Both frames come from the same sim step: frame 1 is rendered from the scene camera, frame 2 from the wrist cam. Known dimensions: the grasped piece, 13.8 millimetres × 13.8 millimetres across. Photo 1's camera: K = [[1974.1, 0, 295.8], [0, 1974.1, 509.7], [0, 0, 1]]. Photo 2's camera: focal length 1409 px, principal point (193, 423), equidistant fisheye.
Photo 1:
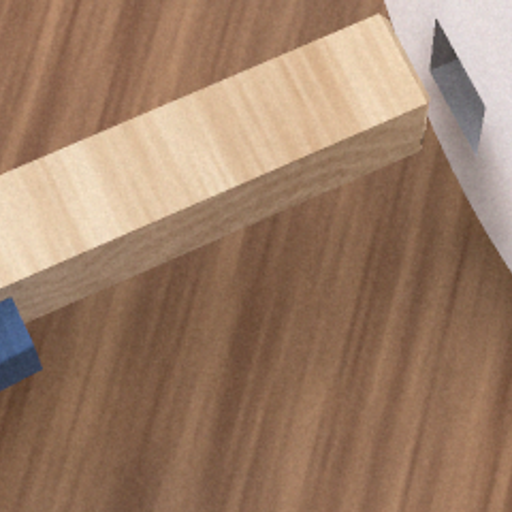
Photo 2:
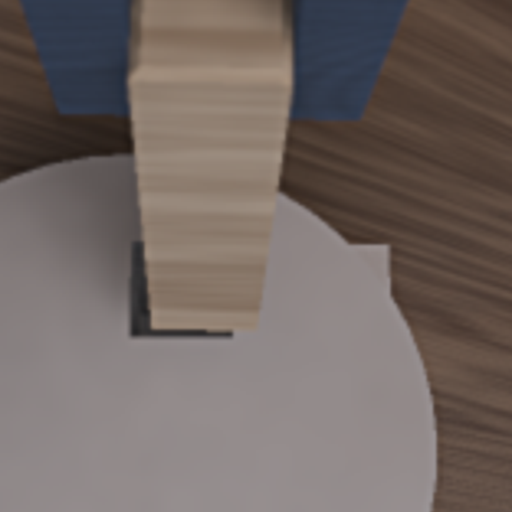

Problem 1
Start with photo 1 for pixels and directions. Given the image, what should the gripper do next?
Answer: Shift the grasped piece 0.003 m toward the bottom of the picture. Then slide it straight in.
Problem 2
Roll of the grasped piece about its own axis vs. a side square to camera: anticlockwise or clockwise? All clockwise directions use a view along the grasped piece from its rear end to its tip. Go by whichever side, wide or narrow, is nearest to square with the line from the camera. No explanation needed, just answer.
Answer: anticlockwise
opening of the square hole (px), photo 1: (456, 88)
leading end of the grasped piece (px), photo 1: (406, 80)
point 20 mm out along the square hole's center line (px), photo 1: (318, 148)
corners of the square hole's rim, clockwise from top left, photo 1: (436, 17), (485, 106), (476, 156), (429, 71)
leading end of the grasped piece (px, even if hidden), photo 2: (205, 283)
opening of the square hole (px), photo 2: (181, 289)
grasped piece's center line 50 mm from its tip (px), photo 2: (209, 120)
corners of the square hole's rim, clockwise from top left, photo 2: (131, 242), (232, 242), (232, 338), (129, 337)
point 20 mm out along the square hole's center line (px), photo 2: (179, 237)
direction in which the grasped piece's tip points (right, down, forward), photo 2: [0.00, 0.23, 0.97]
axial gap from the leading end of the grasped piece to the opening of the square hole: 0.006 m
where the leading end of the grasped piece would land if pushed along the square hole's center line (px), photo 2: (205, 296)
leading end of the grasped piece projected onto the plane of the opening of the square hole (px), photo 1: (445, 63)
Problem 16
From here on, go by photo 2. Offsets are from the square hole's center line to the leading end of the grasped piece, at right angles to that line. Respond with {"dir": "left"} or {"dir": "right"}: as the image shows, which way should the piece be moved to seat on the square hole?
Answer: {"dir": "left"}
